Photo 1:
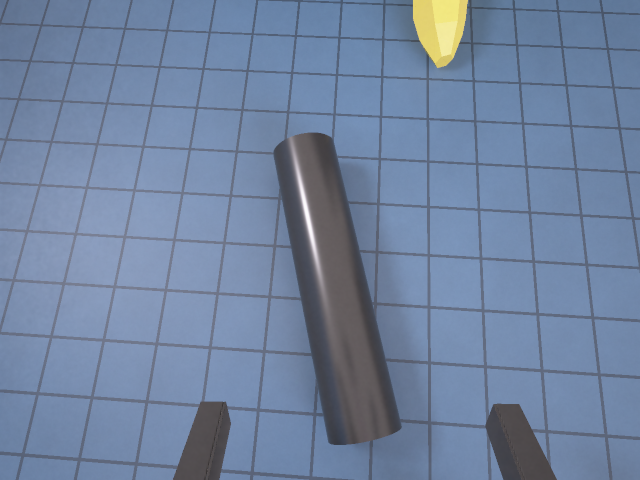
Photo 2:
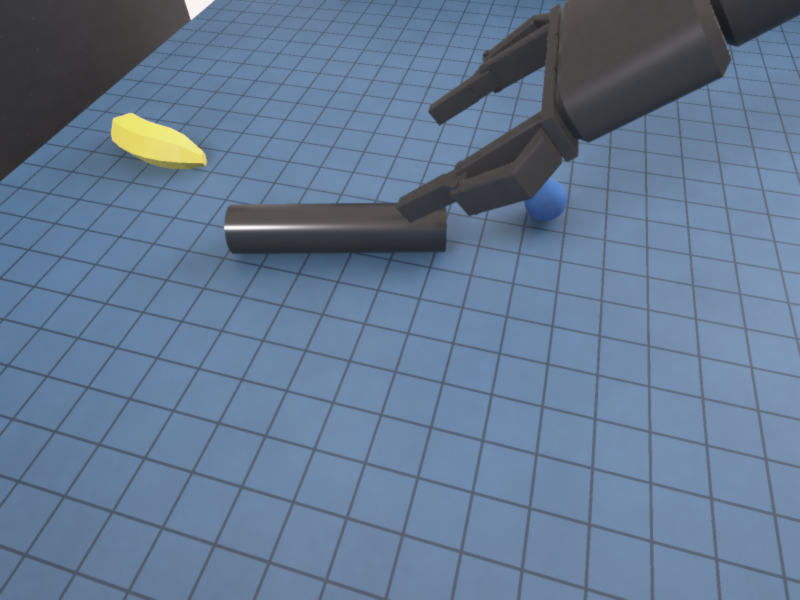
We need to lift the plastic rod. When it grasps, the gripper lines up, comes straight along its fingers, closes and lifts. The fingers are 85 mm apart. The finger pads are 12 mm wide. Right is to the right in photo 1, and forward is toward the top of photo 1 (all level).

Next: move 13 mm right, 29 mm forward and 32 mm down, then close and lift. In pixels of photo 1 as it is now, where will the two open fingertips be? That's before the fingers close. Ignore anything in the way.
[280, 329] and [482, 330]

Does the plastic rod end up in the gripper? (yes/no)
no

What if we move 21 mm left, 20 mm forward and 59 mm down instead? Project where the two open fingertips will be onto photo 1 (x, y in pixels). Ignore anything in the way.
[216, 350] and [393, 351]

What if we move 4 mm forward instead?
[229, 399] and [487, 401]

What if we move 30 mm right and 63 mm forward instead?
[321, 229] and [553, 229]
